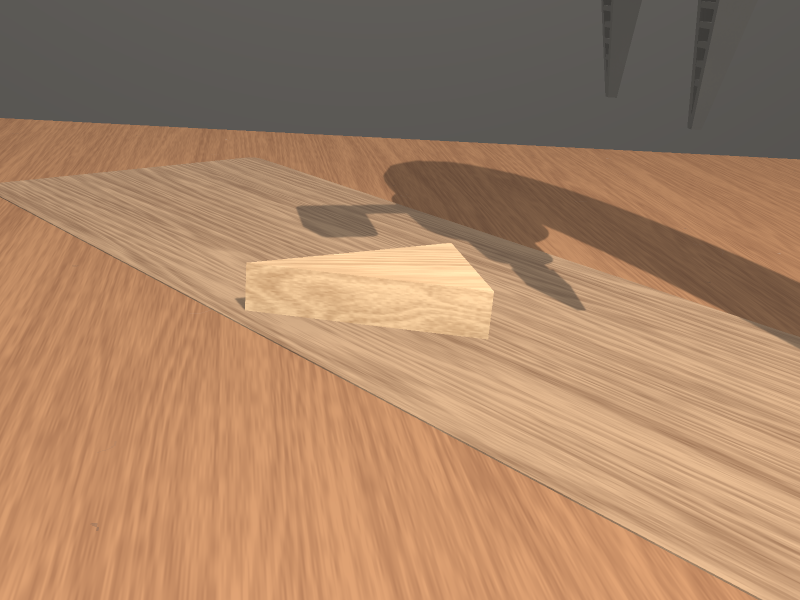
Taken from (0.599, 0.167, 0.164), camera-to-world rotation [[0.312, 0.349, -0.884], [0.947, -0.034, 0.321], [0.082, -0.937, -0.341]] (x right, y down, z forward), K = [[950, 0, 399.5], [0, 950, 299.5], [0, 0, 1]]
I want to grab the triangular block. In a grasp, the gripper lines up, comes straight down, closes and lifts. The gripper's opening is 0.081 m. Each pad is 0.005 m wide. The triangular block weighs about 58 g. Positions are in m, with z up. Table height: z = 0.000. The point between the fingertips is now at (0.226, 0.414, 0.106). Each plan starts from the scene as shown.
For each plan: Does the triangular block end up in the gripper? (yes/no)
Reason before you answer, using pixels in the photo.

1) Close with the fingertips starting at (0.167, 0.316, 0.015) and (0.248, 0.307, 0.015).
Open fingertips: (387, 268) and (423, 328)
Their height above the table: 0.015 m
Way in: a finger hits the triangular block at (393, 251).
Answer: no

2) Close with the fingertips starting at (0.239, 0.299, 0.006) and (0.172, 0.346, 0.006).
Open fingertips: (398, 340) and (444, 286)
Their height above the table: 0.006 m
Way in: a finger hits the triangular block at (443, 252).
Answer: no
